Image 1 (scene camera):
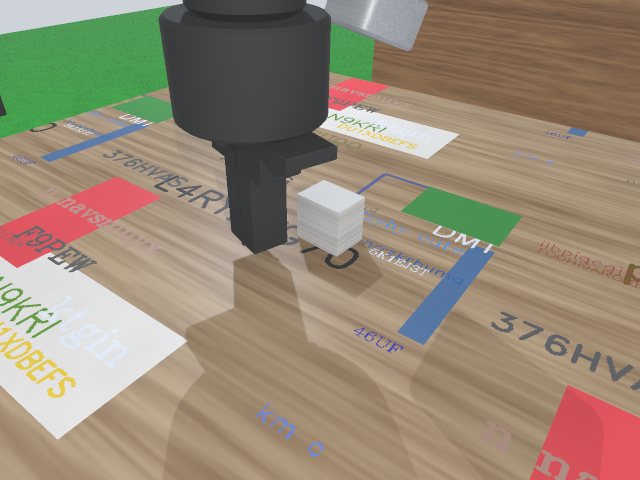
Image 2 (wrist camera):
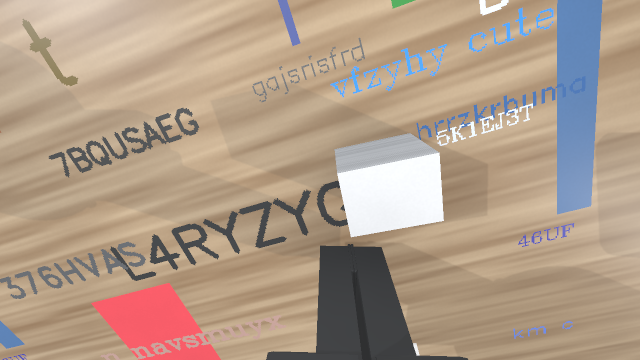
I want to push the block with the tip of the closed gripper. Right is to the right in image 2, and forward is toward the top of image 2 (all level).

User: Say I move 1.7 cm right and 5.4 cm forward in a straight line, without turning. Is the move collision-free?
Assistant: No
